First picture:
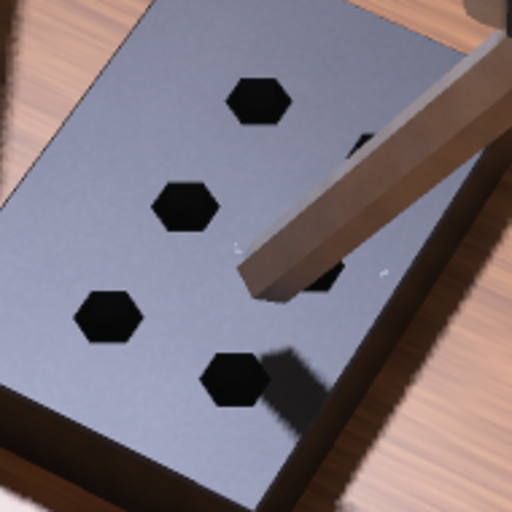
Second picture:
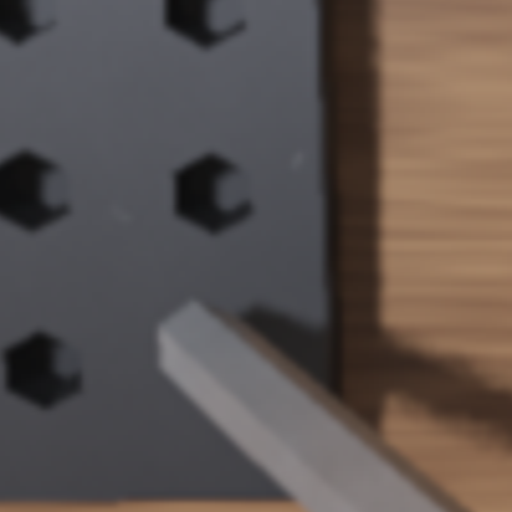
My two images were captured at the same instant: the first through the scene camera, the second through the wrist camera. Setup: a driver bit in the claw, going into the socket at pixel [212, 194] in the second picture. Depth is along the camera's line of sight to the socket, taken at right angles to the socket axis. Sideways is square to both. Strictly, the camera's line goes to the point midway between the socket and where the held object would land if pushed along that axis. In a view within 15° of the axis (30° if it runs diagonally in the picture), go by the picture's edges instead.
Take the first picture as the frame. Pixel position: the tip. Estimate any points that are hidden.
(267, 273)
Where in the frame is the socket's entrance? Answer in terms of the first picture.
(309, 265)
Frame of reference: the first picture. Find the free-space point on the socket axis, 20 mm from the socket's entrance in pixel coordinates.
(318, 159)
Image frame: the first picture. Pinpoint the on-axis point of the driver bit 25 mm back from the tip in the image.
(372, 187)
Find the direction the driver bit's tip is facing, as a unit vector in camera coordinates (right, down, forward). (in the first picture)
[-0.37, 0.24, 0.90]
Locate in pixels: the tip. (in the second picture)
(196, 339)
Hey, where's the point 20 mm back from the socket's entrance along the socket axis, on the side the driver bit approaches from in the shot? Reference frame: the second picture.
(178, 254)
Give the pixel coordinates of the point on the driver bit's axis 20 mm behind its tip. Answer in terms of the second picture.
(273, 409)
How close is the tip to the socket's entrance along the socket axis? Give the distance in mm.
11.5 mm
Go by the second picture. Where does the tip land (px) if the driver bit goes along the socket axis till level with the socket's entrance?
(215, 300)
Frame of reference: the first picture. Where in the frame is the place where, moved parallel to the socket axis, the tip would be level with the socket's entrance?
(263, 331)
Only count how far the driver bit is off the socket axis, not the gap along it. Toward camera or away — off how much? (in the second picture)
9.2 mm away from the camera.
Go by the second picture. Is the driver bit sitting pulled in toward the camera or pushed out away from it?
Pushed out away from the camera, 9.2 mm.
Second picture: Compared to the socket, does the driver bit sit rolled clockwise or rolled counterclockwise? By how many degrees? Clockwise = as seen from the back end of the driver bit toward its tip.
2° counterclockwise
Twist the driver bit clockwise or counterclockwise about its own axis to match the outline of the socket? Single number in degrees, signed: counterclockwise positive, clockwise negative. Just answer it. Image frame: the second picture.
-2
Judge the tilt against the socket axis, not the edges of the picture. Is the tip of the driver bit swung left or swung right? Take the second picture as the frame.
It's swung left.
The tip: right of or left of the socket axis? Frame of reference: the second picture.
right
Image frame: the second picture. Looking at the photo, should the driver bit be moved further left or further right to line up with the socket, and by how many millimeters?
Further left, 4.5 mm
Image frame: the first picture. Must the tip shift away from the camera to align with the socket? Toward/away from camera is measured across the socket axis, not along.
yes
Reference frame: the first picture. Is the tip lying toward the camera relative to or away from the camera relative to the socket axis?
toward
